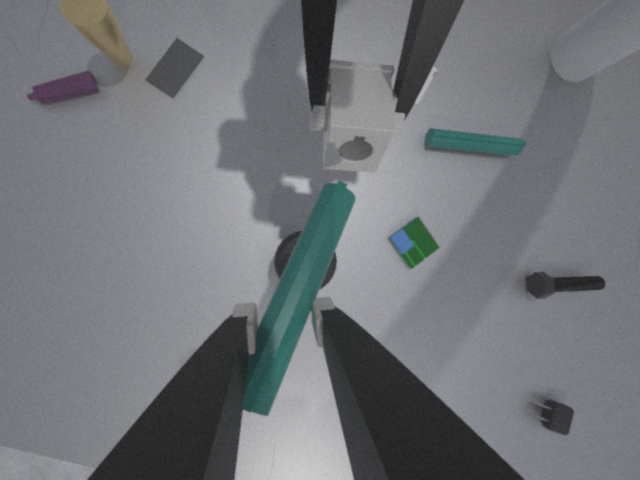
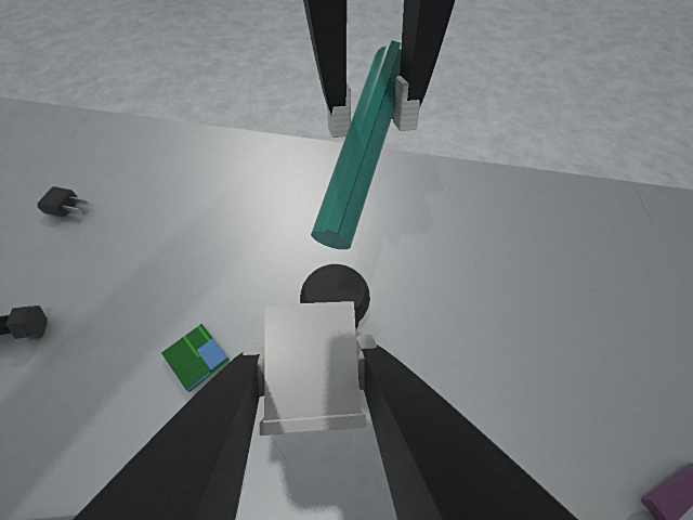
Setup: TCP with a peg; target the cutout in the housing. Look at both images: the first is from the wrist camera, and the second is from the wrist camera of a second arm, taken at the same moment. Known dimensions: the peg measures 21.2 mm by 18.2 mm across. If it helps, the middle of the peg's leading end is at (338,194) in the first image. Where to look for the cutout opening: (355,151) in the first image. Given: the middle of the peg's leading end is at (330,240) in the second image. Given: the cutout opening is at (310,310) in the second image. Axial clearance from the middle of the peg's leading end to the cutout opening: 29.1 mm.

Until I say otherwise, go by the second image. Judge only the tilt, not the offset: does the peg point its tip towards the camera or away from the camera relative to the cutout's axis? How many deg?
towards, 1 degree
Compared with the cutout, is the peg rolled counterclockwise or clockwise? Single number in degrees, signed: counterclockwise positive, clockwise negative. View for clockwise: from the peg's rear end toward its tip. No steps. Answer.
-1
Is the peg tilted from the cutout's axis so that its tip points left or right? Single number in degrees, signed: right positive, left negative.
-20
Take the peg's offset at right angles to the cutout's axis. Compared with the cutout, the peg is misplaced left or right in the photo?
Right
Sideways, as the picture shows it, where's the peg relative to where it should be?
Too far right
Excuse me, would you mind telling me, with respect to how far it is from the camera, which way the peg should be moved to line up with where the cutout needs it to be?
Farther from the camera
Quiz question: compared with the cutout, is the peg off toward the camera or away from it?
Toward it
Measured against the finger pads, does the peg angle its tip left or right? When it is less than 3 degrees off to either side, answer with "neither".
left
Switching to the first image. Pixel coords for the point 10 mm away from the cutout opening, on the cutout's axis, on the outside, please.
(355,167)
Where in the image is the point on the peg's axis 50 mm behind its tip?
(300,283)
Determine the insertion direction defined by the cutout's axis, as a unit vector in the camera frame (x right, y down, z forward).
[0.02, -0.93, 0.36]
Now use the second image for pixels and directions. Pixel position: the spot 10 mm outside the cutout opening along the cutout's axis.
(309,286)
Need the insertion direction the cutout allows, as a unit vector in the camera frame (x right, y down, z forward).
[0.06, 0.96, -0.26]
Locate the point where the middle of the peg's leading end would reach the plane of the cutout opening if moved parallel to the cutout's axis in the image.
(333,307)
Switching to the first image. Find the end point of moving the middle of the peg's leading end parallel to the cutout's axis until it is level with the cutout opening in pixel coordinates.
(338,146)
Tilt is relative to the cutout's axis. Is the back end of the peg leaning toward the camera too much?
Yes
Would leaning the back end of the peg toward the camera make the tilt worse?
Yes
